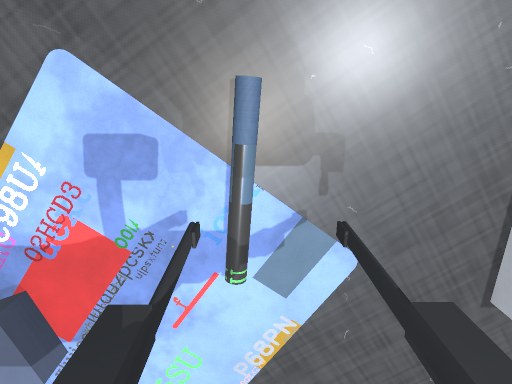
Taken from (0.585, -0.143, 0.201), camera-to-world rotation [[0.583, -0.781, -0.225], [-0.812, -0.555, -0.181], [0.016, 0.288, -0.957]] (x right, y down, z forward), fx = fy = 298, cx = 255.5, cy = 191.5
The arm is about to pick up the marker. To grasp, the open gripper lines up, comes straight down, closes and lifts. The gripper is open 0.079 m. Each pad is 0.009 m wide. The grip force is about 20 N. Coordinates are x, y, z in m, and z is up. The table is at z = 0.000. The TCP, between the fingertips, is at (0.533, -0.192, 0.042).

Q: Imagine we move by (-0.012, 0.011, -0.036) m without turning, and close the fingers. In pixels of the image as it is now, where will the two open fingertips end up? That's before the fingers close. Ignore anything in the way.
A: (185, 212) and (299, 212)

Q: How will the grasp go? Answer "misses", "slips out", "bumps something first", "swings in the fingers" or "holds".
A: holds
